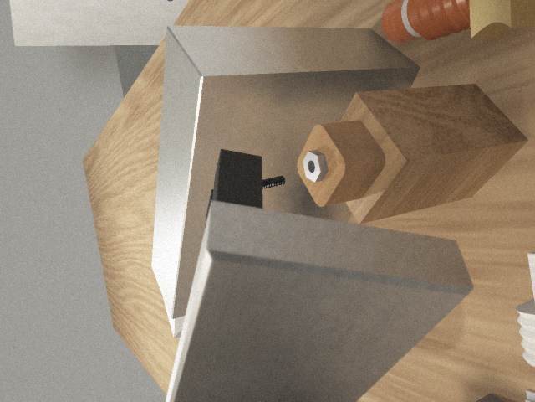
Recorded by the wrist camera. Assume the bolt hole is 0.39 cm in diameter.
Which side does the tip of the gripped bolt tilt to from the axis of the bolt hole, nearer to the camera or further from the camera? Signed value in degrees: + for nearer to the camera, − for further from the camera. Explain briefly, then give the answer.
Tip at [283, 180]
10 mm back along its center line: [254, 186]
If it were straight, that would be at [254, 184]
The difference has a component of 0.1 px further from the camera
At about 1.45 px/mm, that's 0.1 / 1.45 = 0.1 mm
Its rear end leans asin(0.1 / 10) = 1° that way, so its tip points nearer to the camera
So: 1
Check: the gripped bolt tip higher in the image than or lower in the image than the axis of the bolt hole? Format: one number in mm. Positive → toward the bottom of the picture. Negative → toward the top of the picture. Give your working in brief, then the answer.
Tip at [283, 180], bolt hole at [311, 166]
Gap along the axis ≈ 7.2 mm
Pushed straight in, it lands at [302, 176]
Its miss has a component of 8.6 px toward the bottom of the picture
Scale that way ≈ 3.2 px/mm
Offset = 8.6 / 3.2 = 2.7 mm
So: 2.7
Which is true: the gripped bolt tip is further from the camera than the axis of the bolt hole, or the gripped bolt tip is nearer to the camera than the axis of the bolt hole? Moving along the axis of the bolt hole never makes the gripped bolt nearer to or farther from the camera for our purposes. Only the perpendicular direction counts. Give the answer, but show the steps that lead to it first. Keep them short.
Tip at [283, 180], bolt hole at [311, 166]
Gap along the axis ≈ 7.2 mm
Pushed straight in, it lands at [302, 176]
Its miss has a component of 10.4 px further from the camera
Scale that way ≈ 1.73 px/mm
Offset = 10.4 / 1.73 = 6.0 mm
So: further
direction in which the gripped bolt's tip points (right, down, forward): [0.87, -0.21, 0.45]
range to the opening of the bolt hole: 14.1 cm
